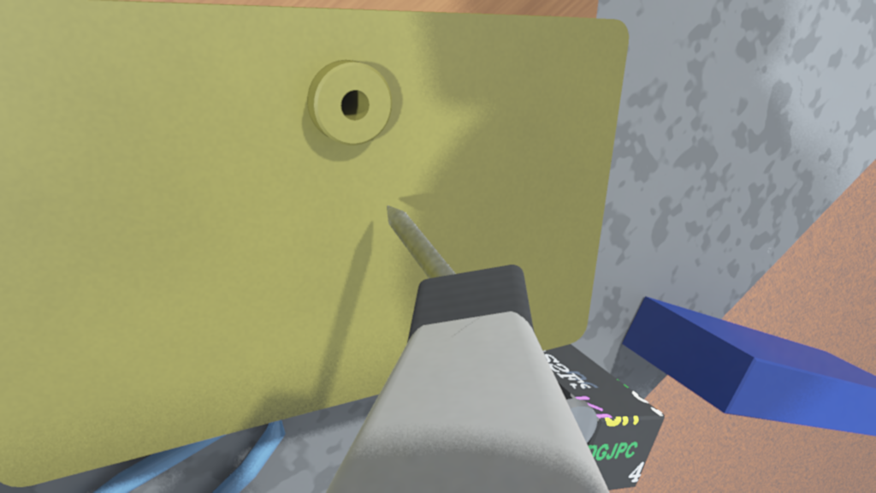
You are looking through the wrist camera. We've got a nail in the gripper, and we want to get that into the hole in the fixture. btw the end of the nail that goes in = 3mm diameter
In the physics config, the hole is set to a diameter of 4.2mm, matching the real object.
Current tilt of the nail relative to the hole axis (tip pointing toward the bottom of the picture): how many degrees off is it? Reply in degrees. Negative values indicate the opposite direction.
-7
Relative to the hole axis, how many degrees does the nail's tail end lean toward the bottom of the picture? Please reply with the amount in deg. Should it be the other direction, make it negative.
+7
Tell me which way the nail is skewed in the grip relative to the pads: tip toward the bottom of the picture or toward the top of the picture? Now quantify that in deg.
13° up
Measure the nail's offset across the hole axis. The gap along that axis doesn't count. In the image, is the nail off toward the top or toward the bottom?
Bottom
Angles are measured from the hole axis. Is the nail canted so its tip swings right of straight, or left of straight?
Right
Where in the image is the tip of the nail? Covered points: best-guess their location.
(387, 206)
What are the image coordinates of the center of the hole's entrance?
(355, 105)
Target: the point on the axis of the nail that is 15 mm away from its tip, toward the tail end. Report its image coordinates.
(424, 253)
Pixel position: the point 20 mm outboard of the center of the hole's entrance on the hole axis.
(415, 132)
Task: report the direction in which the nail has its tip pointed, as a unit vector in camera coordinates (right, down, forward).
[-0.39, -0.47, 0.79]
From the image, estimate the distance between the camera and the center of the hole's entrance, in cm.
8.7 cm
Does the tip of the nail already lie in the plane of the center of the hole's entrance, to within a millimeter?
Yes
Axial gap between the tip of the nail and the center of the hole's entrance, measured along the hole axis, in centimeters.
0.02 cm
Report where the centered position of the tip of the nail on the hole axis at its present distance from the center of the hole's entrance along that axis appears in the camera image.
(355, 105)
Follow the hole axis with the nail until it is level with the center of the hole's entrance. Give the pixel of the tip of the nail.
(387, 206)
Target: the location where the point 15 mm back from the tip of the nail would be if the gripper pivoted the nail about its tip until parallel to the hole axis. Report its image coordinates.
(431, 239)
